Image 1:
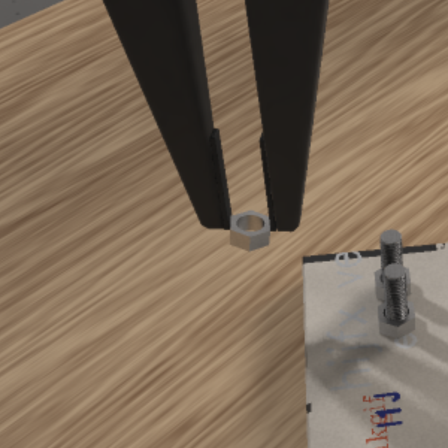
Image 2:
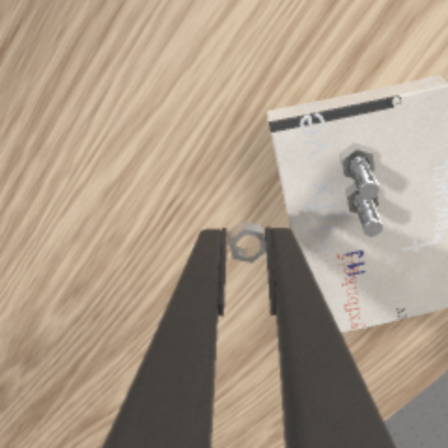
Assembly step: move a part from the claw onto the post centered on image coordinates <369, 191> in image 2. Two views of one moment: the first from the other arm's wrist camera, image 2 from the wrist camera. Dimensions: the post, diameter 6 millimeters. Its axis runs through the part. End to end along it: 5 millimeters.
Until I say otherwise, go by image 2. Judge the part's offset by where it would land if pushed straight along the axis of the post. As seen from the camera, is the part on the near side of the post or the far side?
far

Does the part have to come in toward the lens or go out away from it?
in

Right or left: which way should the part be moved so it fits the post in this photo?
right

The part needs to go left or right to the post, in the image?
Right

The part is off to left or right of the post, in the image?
Left

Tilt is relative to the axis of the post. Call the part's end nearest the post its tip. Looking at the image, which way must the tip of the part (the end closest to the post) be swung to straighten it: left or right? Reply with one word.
right
